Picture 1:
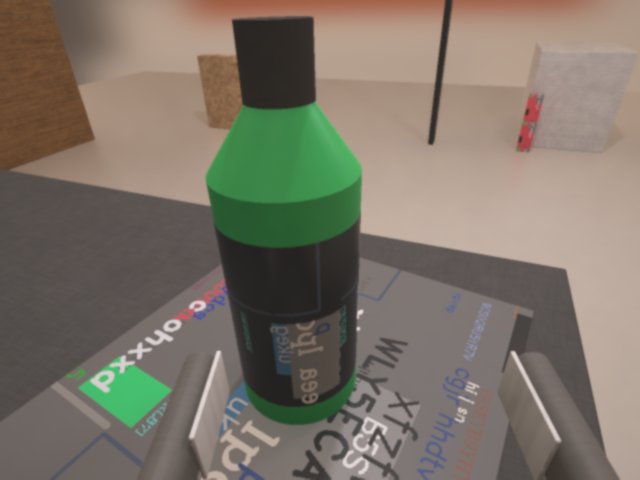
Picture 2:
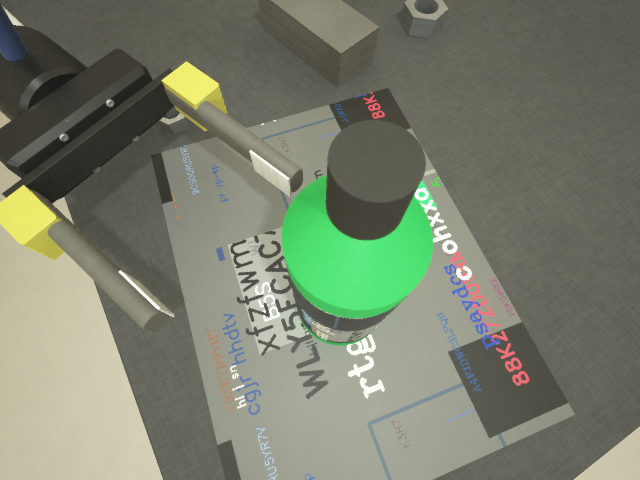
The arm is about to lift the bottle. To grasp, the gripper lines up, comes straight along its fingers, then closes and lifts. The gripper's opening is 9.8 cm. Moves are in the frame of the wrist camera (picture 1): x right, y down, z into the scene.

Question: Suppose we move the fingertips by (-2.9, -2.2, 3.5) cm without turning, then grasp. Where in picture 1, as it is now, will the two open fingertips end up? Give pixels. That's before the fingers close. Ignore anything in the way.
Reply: (178, 295) and (399, 294)

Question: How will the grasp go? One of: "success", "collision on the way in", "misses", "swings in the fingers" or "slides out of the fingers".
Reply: slides out of the fingers

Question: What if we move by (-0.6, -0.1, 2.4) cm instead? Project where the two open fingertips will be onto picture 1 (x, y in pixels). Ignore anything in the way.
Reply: (226, 349) and (462, 349)

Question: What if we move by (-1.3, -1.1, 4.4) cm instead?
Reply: (220, 316) and (429, 315)

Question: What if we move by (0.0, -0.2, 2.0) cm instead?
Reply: (237, 349) and (479, 349)

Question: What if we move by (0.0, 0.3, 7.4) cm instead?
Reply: (258, 331) and (439, 331)

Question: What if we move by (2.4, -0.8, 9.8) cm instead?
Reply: (303, 303) and (466, 303)

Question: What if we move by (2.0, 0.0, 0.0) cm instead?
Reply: (281, 371) and (560, 372)

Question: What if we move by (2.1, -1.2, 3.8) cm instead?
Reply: (291, 318) and (510, 318)

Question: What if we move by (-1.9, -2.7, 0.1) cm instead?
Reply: (174, 294) and (447, 293)
